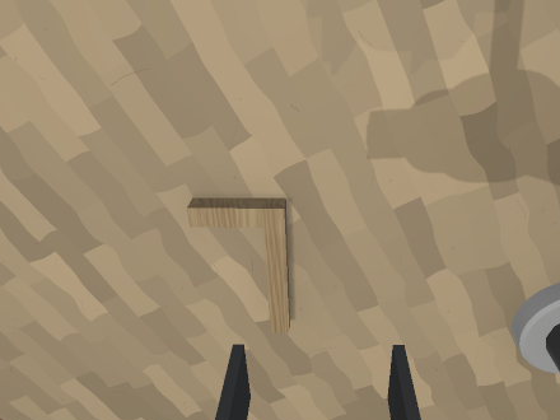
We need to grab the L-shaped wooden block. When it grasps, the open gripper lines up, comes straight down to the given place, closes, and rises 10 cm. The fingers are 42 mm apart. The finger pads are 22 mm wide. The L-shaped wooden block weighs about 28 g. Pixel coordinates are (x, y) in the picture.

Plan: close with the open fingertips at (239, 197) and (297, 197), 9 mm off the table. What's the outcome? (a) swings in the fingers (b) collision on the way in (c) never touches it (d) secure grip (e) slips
b
